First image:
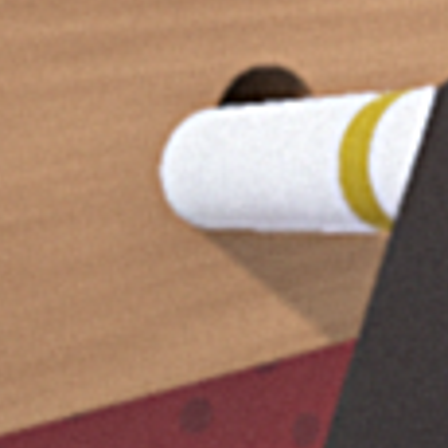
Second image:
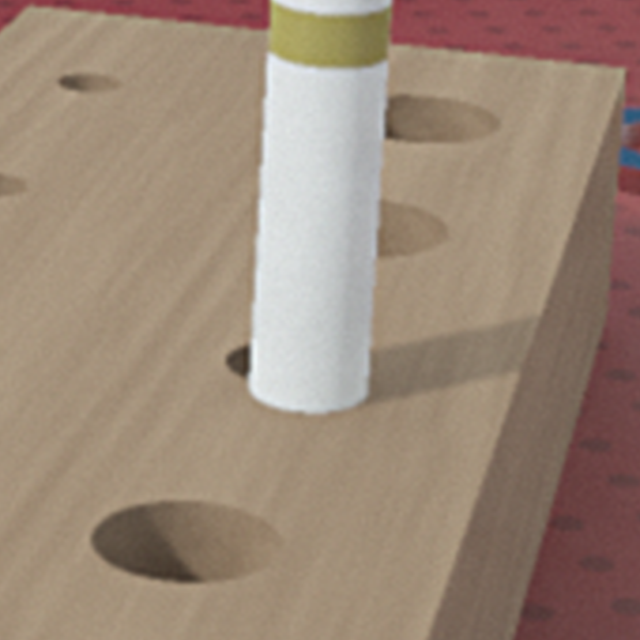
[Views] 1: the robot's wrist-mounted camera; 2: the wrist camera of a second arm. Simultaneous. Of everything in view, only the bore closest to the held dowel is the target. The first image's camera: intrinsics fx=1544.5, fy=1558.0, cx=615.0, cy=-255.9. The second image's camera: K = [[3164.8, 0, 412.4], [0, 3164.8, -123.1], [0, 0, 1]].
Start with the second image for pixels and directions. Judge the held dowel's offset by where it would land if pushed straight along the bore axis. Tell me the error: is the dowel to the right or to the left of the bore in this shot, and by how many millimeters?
To the right, 2.7 millimeters

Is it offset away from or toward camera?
Toward

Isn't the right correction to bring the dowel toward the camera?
No
